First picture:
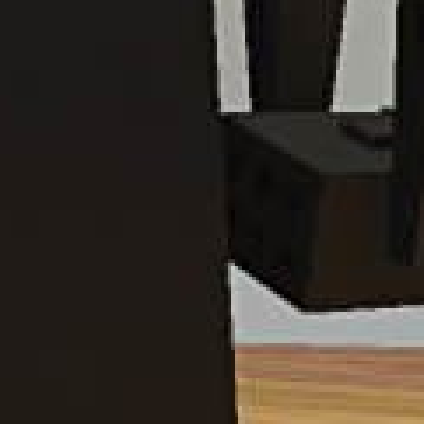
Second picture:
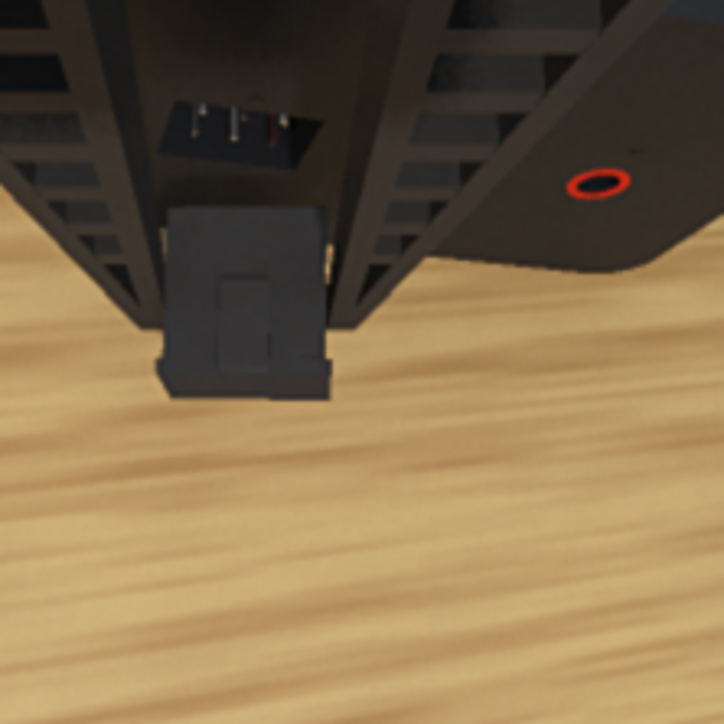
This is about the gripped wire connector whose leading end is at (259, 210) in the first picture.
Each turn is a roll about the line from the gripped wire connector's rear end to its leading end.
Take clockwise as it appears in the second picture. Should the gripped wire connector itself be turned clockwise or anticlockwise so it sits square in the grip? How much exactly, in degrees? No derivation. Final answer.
4 deg clockwise
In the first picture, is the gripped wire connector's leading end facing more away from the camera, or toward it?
Toward
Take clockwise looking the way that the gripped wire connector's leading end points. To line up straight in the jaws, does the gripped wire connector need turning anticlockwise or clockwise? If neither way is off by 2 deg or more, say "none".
Clockwise
